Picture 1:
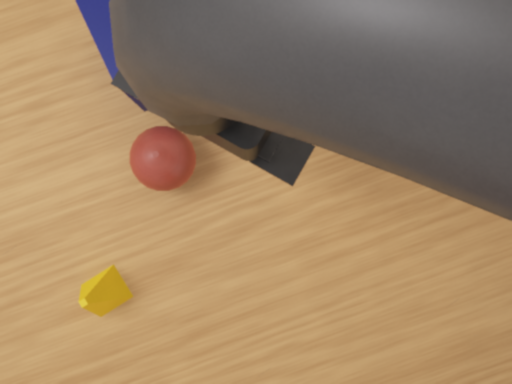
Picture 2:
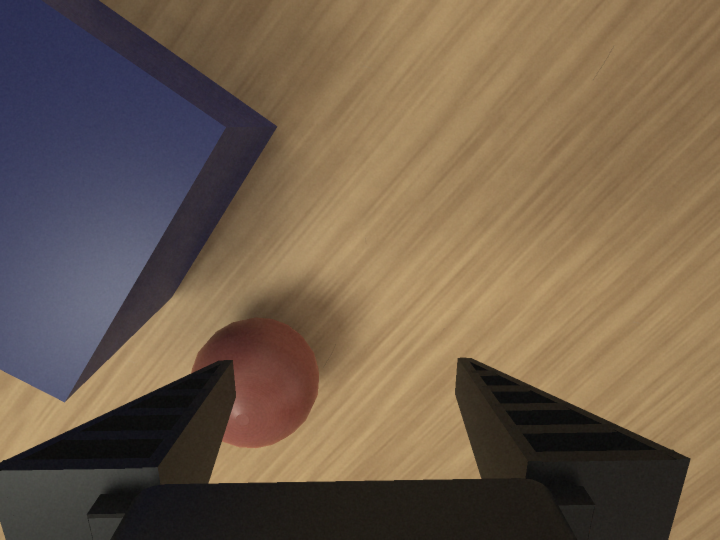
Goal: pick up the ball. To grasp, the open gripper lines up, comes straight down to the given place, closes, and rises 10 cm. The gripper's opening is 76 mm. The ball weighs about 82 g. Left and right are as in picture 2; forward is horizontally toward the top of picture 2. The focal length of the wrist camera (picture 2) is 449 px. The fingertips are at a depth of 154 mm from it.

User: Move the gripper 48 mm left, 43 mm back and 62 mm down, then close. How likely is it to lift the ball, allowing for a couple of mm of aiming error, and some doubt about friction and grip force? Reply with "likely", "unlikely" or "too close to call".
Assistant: likely

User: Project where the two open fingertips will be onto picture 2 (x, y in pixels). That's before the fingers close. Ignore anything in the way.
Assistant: (174, 388) and (327, 386)

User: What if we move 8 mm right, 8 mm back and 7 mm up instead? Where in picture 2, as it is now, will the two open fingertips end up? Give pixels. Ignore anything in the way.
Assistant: (255, 410) and (483, 407)
